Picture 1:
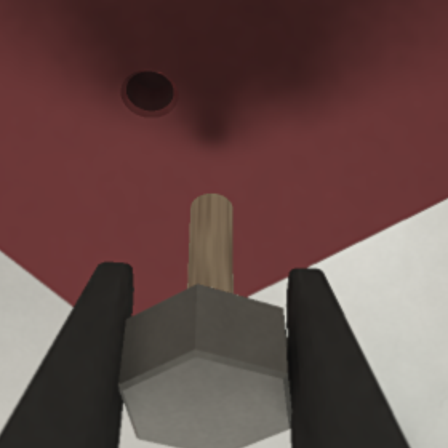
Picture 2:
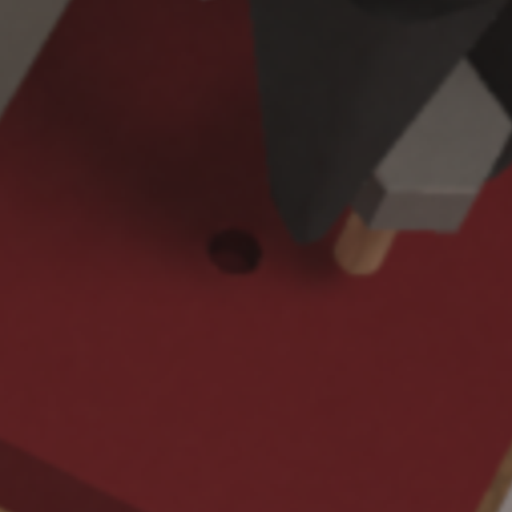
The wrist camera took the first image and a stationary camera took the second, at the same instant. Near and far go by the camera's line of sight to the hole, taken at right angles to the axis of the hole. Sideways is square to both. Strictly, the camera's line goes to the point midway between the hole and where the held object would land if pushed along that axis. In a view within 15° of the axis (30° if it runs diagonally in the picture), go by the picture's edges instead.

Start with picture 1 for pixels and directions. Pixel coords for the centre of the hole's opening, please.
[149, 94]
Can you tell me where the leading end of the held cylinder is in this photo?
[211, 208]
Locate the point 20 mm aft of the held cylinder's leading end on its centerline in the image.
[209, 330]
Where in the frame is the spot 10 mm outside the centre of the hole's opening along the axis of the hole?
[143, 141]
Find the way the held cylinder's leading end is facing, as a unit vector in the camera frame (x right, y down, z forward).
[-0.02, -0.71, 0.70]
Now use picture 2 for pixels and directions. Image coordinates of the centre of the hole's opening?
[236, 248]
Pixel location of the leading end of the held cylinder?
[358, 253]
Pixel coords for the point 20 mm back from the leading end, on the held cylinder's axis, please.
[401, 168]
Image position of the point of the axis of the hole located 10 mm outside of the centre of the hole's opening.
[253, 205]
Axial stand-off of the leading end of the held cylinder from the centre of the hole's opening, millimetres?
10.3 mm
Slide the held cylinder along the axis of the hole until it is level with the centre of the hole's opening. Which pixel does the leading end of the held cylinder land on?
[339, 297]
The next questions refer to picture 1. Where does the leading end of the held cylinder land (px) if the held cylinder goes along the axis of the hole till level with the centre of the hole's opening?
[213, 159]
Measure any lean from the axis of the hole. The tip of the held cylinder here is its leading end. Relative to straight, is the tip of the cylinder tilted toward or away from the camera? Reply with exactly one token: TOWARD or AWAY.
TOWARD
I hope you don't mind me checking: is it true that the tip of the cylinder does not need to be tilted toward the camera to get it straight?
Yes
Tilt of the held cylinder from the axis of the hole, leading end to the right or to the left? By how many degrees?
1° left
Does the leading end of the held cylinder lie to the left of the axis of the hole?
no
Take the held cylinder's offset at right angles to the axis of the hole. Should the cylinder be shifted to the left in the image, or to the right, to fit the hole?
It should be shifted to the left.
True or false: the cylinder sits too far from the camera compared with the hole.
True
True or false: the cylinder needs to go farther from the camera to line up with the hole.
False
